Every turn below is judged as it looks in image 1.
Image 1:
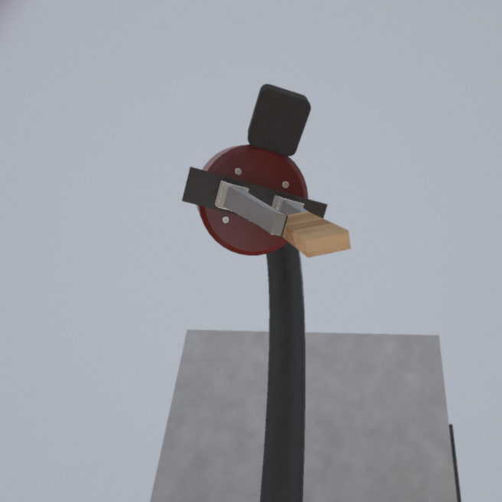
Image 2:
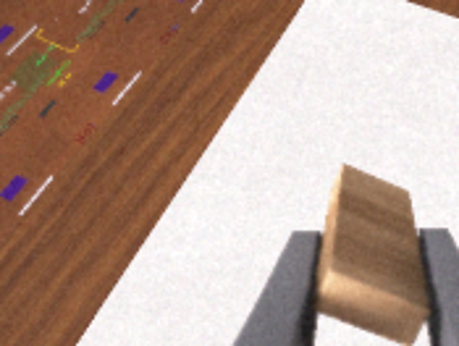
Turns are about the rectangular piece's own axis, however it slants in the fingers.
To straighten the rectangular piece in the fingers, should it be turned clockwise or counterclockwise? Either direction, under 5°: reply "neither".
clockwise
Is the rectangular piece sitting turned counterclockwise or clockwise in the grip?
counterclockwise
